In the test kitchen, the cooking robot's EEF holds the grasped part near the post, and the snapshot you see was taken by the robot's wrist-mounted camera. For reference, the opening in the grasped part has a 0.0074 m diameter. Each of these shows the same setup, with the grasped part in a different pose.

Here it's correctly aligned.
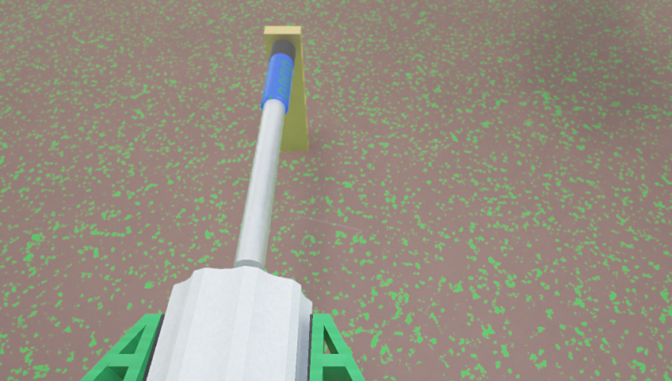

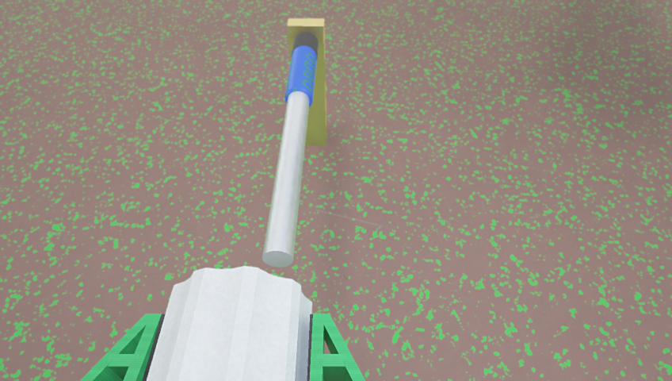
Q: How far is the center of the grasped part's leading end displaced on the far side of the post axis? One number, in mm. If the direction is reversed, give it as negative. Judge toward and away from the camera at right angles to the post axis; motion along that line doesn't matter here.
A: +3

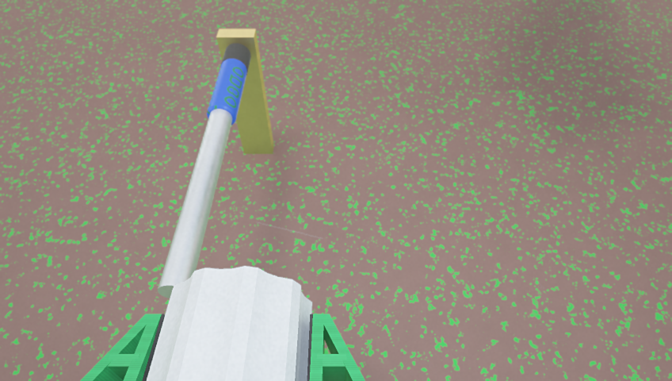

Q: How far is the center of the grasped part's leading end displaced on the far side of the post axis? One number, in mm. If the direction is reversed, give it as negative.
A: -7
